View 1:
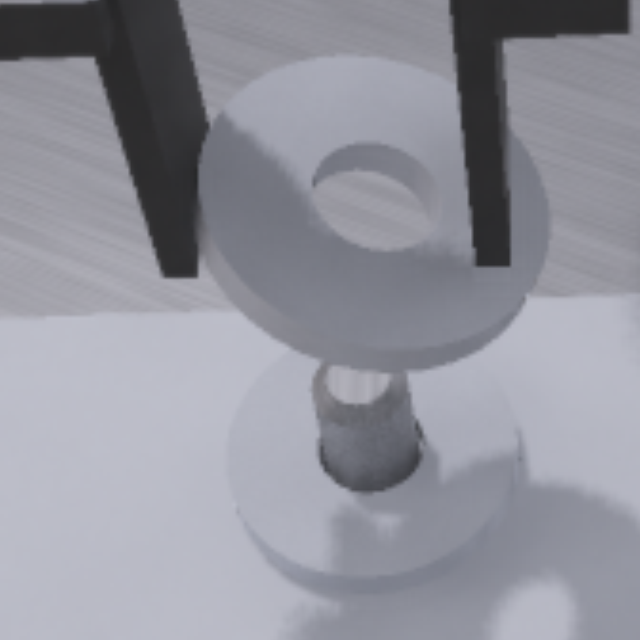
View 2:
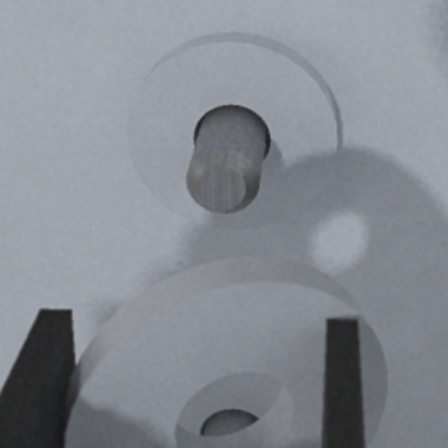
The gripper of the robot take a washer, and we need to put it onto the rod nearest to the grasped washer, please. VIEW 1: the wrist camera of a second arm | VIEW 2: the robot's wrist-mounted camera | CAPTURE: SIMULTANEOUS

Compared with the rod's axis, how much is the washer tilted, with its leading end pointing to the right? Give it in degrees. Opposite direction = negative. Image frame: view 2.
-18

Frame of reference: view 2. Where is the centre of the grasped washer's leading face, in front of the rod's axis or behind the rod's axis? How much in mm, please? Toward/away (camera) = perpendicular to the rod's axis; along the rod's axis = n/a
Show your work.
View 2: leading end at [226, 389], rod at [221, 188]
View 1: leading end at [367, 222], rod at [358, 377]
Let g be the gap along the axis, d the offset away from view 2's camera, and s the offset to the right in view 2
s ≈ 5.1 mm
In view 2 it looks 20.8 mm out along the axis: 0.53 g + 0.85 d - 0.03 s = 20.8
In view 1 it looks 14.5 mm out along the axis: 0.55 g - 0.79 d - 0.28 s = 14.5
Solving: g = 34.0 mm, d = 3.5 mm
Final answer: 3.5 mm behind

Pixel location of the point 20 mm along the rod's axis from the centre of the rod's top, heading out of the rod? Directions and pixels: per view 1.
[338, 273]

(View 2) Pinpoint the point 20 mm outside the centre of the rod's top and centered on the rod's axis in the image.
[202, 274]

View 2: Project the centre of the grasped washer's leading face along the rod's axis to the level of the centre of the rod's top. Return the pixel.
[252, 214]

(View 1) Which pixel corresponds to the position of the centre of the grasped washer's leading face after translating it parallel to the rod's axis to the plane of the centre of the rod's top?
[398, 407]

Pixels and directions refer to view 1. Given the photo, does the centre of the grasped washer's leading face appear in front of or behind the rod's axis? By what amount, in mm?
4.9 mm in front

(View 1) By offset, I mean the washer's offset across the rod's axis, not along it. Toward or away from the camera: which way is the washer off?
Toward the camera

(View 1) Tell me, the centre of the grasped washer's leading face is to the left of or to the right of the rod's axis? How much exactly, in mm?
3.8 mm right

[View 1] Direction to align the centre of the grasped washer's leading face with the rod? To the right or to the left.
Left
